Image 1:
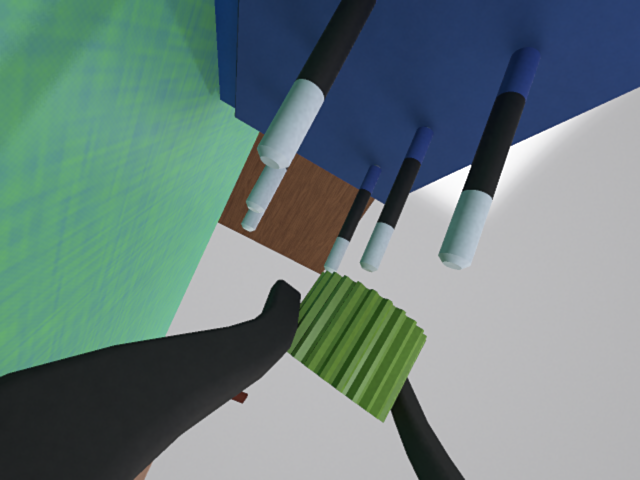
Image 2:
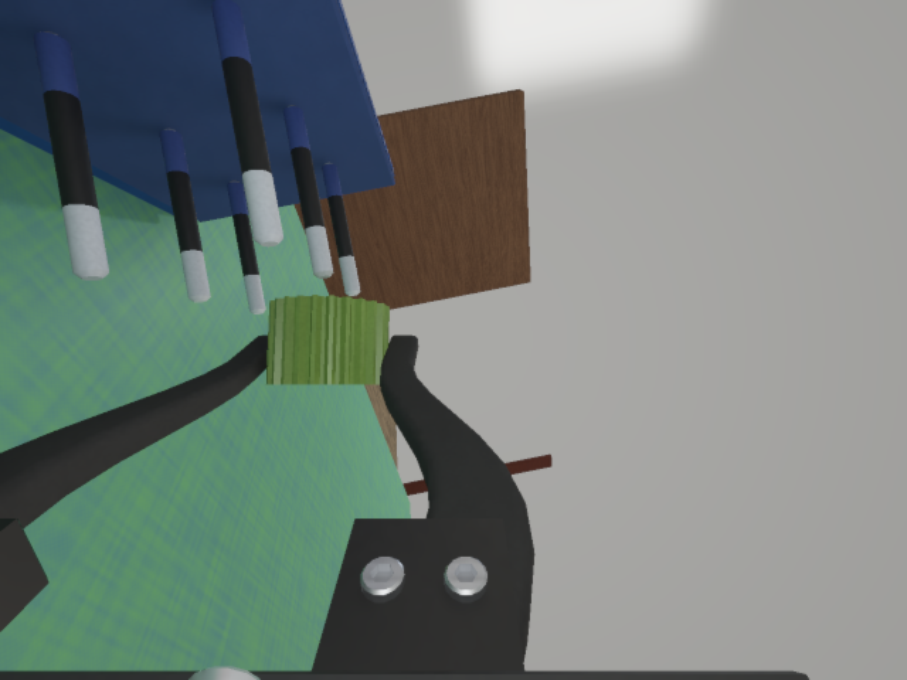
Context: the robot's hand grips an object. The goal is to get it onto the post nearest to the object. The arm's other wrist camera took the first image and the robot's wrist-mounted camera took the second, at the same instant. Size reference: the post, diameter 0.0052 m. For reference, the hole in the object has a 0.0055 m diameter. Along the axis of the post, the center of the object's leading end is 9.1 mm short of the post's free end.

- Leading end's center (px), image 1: (370, 306)
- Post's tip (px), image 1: (367, 269)
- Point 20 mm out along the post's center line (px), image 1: (336, 341)
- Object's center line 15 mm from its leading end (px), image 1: (336, 362)
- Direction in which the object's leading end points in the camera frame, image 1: [0.56, -0.76, 0.32]
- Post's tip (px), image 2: (324, 277)
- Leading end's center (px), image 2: (331, 306)
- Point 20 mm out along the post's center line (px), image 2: (338, 350)
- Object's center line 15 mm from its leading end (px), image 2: (330, 366)
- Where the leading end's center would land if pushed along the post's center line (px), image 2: (325, 271)
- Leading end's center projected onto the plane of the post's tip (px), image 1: (384, 273)

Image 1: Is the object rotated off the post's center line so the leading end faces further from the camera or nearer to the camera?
Further

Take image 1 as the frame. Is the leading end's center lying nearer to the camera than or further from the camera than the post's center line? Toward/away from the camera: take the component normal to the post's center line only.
Nearer

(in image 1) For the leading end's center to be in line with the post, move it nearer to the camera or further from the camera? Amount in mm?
Further, 4.7 mm

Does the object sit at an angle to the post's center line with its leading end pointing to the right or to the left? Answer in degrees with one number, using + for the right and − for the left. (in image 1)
9

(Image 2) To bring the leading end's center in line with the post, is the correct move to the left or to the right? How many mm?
Left, 0.5 mm
